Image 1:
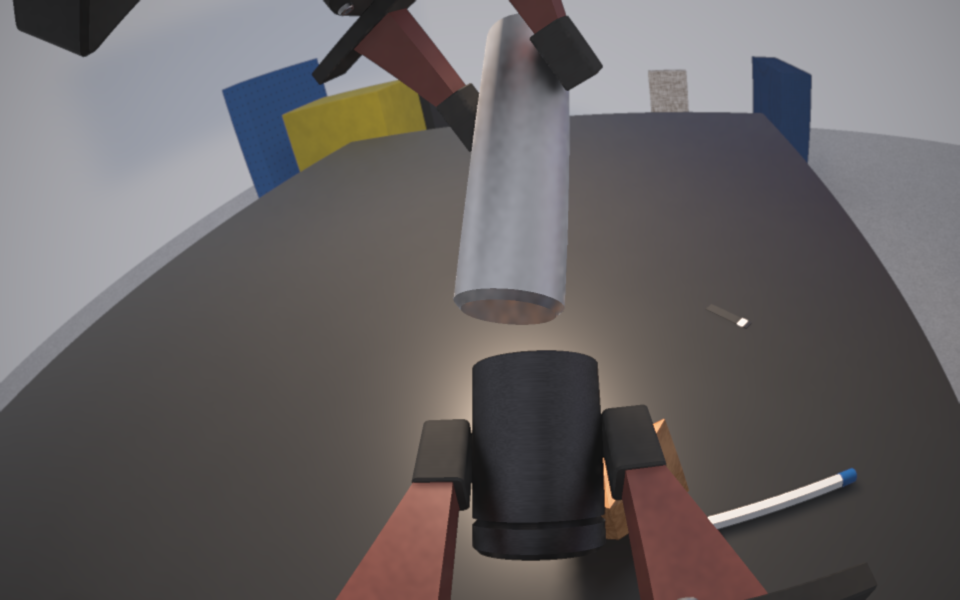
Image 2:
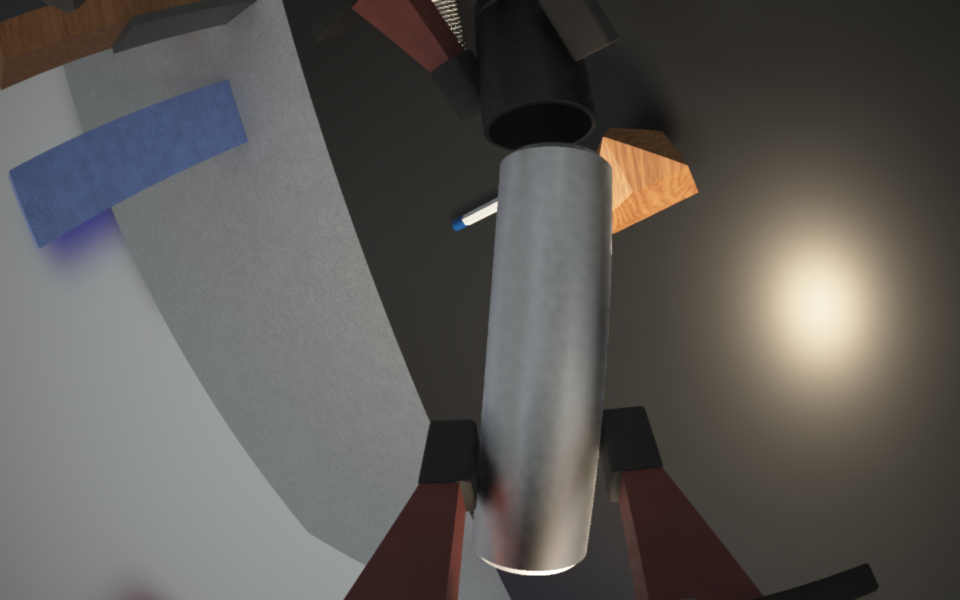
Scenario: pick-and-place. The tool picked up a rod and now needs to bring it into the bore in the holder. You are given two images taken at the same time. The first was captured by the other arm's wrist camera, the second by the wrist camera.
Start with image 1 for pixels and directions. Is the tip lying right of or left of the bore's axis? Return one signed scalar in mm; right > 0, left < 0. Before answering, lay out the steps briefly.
Tip at (508, 313), bore at (534, 366)
Gap along the axis ≈ 12.9 mm
Pushed straight in, it lands at (509, 364)
Its miss has a component of 25.5 px left
Scale that way ≈ 4.15 px/mm
Offset = 25.5 / 4.15 = 6.1 mm
Answer: -6.1

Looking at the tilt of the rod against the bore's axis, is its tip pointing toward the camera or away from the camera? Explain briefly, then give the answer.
Tip at (508, 313)
50 mm back along its center line: (521, 144)
If it were straight, that would be at (502, 154)
The difference has a component of 10.3 px toward the camera
At about 2.18 px/mm, that's 10.3 / 2.18 = 4.7 mm
Its back end leans asin(4.7 / 50) = 5° that way, so its tip points away from the camera
Answer: Away

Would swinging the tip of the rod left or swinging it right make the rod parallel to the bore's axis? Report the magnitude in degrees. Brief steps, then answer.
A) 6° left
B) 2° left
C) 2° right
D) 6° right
Tip at (508, 313)
50 mm back along its center line: (521, 144)
If it were straight, that would be at (502, 154)
The difference has a component of 18.7 px right
At about 3.44 px/mm, that's 18.7 / 3.44 = 5.4 mm
Its back end leans asin(5.4 / 50) = 6° that way, so its tip points left
Answer: D

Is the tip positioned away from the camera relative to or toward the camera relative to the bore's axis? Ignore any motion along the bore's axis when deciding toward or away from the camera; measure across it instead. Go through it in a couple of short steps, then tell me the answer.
Image 1: tip at (508, 313), bore at (534, 366)
Image 2: tip at (556, 162), bore at (540, 129)
Let g be the gap along the axis, d the offset away from image 1's camera, and s the offset to the right in image 1
s ≈ -6.1 mm
In image 1 it looks 13.4 mm out along the axis: 0.97 g - 0.24 d - 0.01 s = 13.4
In image 2 it looks 2.9 mm across the axis (right is positive): 0.59 d - 0.8 s = 2.9
Solving: g = 12.9 mm, d = -3.4 mm
Answer: Toward
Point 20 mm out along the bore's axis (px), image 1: (531, 291)
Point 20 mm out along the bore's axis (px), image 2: (548, 199)
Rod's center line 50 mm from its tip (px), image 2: (545, 369)
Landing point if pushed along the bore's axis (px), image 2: (550, 117)

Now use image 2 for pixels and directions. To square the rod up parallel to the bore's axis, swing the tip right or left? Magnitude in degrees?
Left, 8°

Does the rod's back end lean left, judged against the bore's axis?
Yes
